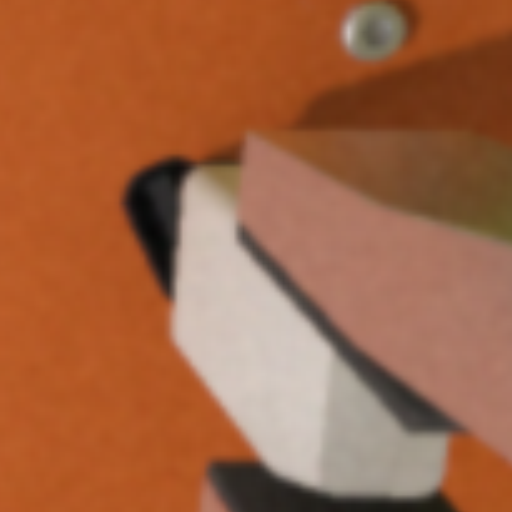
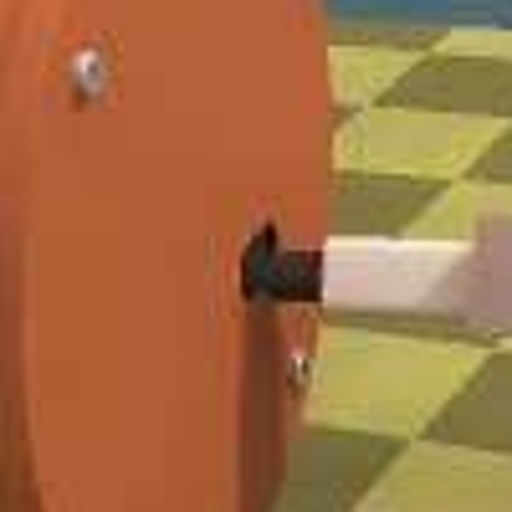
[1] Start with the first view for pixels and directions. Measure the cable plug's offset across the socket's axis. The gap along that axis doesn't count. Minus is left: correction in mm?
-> -1.8 mm

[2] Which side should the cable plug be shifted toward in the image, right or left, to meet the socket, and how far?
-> Left, 1.8 mm

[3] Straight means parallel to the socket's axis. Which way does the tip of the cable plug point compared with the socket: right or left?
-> Right

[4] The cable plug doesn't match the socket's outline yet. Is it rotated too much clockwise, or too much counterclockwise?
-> It's rotated too much clockwise.

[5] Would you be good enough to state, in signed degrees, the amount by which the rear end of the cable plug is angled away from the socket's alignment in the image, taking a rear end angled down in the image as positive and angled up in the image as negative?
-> -5°

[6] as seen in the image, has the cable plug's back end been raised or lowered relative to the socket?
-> it's been raised.

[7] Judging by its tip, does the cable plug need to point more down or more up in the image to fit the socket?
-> up

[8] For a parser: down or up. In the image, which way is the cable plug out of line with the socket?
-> up
